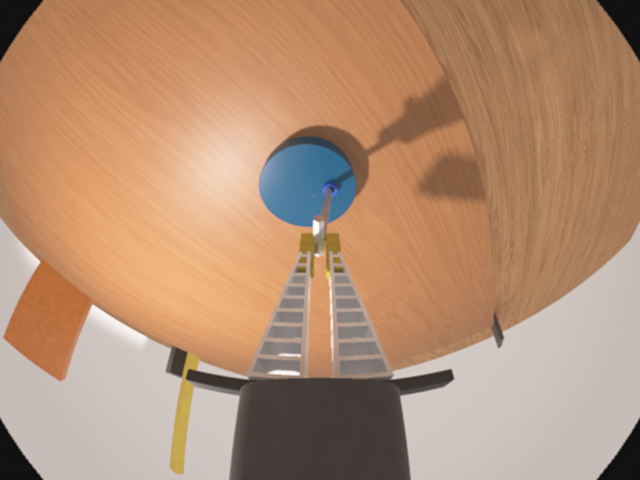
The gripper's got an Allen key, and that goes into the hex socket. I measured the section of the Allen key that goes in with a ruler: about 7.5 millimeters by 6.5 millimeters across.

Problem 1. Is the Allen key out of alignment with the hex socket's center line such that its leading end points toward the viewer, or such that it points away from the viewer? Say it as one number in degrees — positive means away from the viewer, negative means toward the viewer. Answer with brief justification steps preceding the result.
Leading end at [328, 191]
50 mm back along its center line: [323, 224]
If it were straight, that would be at [330, 225]
The difference has a component of 1.2 px toward the viewer
At about 0.97 px/mm, that's 1.2 / 0.97 = 1.2 mm
Its tail end leans asin(1.2 / 50) = 1° that way, so its leading end points away from the viewer
Answer: 1

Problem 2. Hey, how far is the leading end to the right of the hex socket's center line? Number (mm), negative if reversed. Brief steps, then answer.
Leading end at [328, 191], hex socket at [330, 190]
Gap along the axis ≈ 1.8 mm
Pushed straight in, it lands at [328, 190]
Its miss has a component of 1.7 px to the left
Scale that way ≈ 1.04 px/mm
Offset = 1.7 / 1.04 = 1.6 mm
Answer: -1.6

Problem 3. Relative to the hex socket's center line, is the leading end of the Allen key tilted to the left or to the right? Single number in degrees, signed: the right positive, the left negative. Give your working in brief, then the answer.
Leading end at [328, 191]
50 mm back along its center line: [323, 224]
If it were straight, that would be at [330, 225]
The difference has a component of 7.4 px to the left
At about 1.28 px/mm, that's 7.4 / 1.28 = 5.8 mm
Its tail end leans asin(5.8 / 50) = 7° that way, so its leading end points to the right
Answer: 7

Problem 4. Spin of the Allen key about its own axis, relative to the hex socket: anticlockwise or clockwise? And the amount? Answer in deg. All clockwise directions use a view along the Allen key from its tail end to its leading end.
Unclear from this view: somewhere between 25 degrees clockwise and 10 degrees anticlockwise. A closer look or another angle would help.

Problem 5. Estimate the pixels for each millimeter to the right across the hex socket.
1.0
